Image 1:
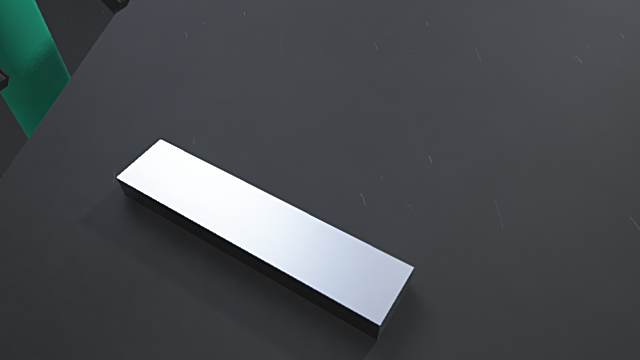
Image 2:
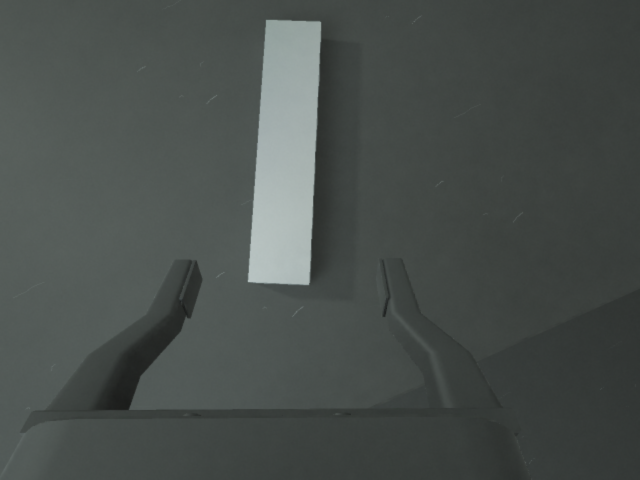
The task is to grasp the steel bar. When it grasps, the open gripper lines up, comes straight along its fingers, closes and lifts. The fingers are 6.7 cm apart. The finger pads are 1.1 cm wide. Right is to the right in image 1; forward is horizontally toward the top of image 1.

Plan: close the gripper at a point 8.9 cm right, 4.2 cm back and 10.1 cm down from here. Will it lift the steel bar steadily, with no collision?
Yes.
